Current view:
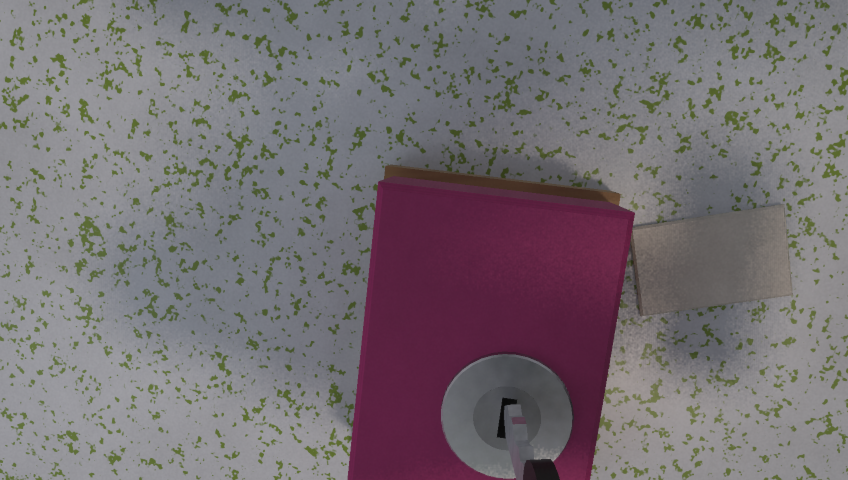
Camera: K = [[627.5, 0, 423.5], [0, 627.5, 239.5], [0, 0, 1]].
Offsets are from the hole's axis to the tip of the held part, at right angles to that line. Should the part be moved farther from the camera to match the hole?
Yes
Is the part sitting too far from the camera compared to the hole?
No
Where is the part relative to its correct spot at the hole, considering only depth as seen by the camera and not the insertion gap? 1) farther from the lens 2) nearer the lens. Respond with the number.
2
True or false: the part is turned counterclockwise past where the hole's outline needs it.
True
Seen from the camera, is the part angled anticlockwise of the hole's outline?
Yes
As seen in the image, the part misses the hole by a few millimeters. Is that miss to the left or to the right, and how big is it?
To the right, 1.0 mm
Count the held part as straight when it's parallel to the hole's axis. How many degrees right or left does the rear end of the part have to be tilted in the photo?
5.4° left.
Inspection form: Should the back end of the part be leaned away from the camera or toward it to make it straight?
The back end should be leaned 16.9° toward the camera.
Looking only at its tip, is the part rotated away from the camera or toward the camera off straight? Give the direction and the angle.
Toward the camera, 16.9°
